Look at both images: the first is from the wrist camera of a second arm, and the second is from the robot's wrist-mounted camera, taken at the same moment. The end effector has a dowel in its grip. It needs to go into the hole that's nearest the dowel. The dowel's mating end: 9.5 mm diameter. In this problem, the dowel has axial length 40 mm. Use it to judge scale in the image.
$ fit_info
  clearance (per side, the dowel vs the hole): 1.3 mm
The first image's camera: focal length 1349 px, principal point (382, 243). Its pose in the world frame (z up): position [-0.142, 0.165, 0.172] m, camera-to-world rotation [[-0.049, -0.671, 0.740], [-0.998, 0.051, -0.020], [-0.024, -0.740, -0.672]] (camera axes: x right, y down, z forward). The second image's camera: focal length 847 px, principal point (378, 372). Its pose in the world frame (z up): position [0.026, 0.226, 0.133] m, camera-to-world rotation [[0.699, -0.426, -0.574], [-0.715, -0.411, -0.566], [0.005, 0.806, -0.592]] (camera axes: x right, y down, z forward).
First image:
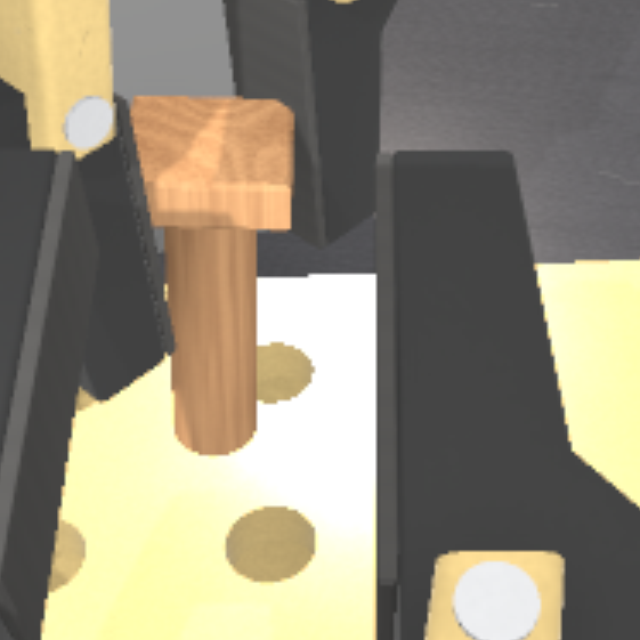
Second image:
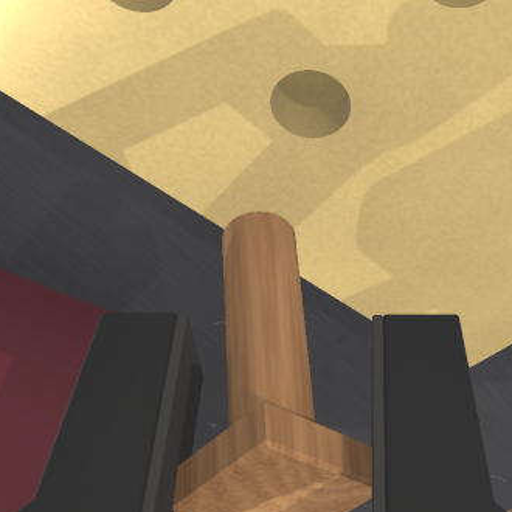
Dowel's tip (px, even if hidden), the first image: (215, 429)
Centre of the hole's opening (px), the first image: (271, 543)
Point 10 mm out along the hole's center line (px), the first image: (264, 496)
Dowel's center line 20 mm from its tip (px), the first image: (212, 294)
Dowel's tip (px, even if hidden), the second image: (259, 235)
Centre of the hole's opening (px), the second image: (310, 105)
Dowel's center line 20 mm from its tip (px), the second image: (267, 354)
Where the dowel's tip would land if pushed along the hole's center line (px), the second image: (273, 104)
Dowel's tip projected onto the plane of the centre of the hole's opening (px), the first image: (238, 569)

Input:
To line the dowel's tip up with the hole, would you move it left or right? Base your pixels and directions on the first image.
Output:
Right

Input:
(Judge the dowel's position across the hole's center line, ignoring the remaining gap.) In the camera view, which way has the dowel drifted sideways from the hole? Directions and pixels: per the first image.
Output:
To the left

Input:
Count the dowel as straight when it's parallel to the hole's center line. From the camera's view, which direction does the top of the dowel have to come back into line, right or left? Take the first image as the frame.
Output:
Left

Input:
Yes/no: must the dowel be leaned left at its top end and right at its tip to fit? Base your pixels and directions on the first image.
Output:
yes

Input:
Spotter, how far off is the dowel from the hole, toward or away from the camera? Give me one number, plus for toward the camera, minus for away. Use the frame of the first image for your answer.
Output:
+3.1 mm

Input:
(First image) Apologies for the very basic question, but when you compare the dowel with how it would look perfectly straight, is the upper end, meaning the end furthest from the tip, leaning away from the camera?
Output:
Yes

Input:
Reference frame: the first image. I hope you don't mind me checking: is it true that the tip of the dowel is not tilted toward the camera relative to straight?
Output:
No

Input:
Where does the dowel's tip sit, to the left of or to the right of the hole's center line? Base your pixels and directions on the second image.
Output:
Left

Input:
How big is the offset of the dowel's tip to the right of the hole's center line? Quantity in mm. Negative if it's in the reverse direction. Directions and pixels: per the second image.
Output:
-5.6
